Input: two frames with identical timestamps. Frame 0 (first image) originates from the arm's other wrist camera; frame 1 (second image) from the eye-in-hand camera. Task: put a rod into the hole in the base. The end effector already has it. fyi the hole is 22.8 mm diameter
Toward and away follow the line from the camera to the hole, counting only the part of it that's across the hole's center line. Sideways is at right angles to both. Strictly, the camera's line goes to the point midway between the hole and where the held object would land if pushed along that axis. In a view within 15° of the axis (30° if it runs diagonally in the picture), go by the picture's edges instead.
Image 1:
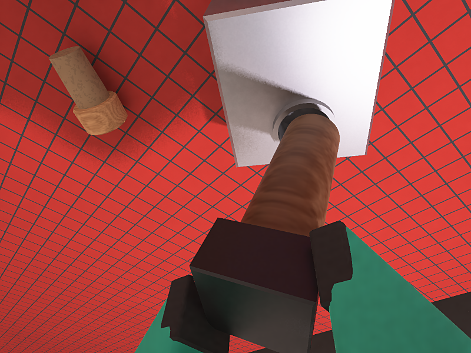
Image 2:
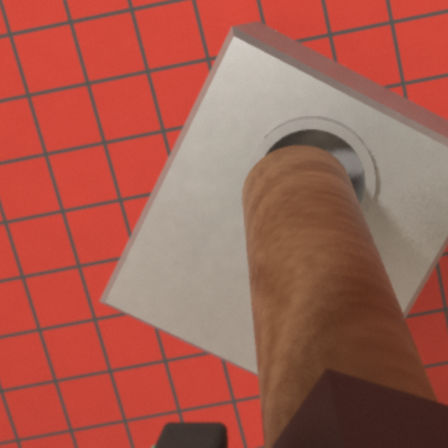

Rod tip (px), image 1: (311, 138)
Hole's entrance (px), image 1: (304, 131)
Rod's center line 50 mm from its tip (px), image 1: (282, 224)
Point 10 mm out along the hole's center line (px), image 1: (307, 145)
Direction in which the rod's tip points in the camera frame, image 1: [0.36, -0.58, 0.73]
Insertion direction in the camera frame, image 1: [0.05, -0.68, 0.73]
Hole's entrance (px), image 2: (311, 181)
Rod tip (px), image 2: (297, 194)
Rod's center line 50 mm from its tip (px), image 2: (343, 385)
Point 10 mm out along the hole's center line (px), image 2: (308, 195)
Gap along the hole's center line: 7.8 mm
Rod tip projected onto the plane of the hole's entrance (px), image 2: (300, 183)
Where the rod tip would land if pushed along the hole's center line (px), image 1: (308, 128)
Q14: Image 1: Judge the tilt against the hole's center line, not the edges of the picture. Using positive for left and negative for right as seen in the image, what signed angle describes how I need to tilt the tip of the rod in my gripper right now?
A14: 15.6°
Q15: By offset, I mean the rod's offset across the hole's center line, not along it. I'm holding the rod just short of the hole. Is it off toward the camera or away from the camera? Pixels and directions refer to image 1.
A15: It's off toward the camera.
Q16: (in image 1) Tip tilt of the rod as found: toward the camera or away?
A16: As found, the tip is tilted 10.2° away from the camera.
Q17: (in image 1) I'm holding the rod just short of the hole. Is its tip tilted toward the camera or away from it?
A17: Away from the camera.
